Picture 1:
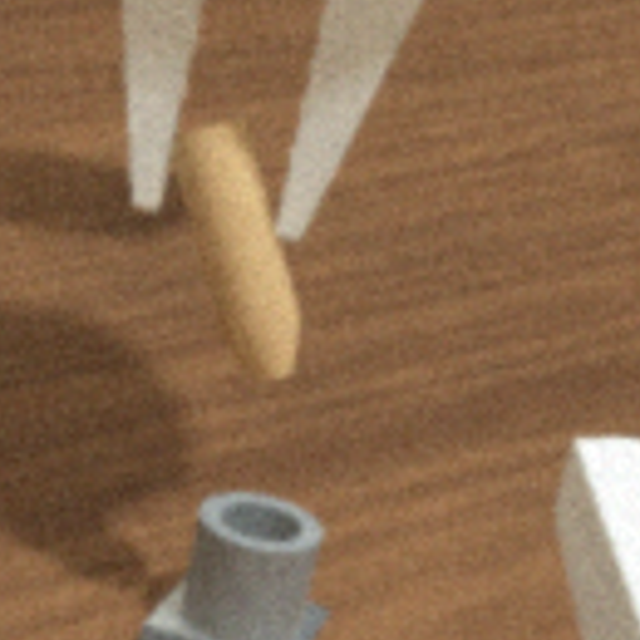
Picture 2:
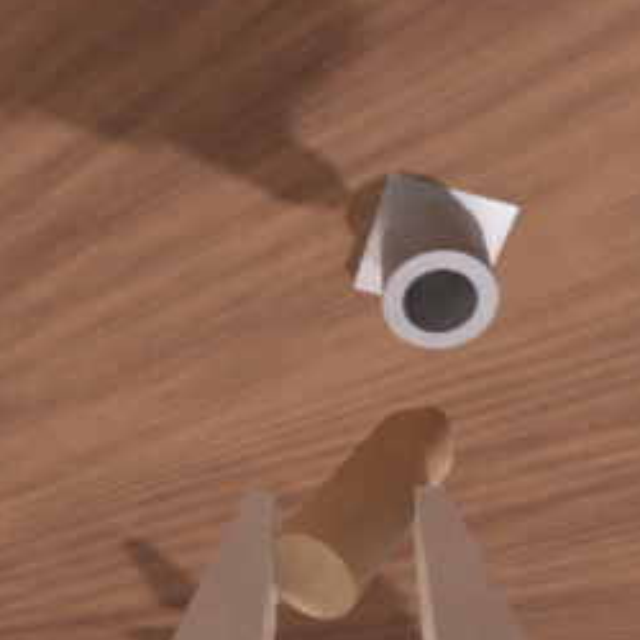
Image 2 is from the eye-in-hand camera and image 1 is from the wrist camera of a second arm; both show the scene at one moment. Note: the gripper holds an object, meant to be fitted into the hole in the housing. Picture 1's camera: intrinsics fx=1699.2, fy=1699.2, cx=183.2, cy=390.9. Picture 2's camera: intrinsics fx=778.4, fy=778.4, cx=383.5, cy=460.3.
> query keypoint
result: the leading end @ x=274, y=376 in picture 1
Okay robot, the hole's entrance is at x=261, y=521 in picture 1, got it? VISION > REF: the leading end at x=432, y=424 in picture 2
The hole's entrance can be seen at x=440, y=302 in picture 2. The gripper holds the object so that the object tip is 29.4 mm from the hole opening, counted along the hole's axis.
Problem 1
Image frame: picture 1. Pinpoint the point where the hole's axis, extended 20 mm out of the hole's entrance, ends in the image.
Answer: x=283, y=420
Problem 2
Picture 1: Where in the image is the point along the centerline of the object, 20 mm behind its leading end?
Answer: x=243, y=263
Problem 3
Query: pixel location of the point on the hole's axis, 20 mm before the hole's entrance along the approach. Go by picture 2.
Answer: x=449, y=367
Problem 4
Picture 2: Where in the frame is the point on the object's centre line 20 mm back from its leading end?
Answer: x=384, y=484
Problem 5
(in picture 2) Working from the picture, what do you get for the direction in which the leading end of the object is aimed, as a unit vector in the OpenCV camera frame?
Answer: [0.42, -0.49, 0.76]
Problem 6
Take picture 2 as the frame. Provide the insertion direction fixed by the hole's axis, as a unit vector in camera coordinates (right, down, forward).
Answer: [-0.03, -0.71, 0.70]
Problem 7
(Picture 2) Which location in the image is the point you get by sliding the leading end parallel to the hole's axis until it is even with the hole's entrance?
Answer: x=421, y=323
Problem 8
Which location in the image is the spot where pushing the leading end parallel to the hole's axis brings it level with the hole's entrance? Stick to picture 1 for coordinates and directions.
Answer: x=241, y=530
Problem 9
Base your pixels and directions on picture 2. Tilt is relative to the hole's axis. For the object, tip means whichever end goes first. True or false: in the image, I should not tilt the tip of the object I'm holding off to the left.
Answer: False
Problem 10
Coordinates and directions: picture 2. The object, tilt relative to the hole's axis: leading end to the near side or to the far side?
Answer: Far side
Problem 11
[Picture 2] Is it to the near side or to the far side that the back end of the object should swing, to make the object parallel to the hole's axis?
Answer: Far side
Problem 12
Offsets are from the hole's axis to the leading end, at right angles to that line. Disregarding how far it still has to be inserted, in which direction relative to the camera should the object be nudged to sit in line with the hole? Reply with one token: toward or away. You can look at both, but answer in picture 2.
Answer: toward
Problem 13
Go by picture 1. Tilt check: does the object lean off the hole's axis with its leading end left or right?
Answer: Right
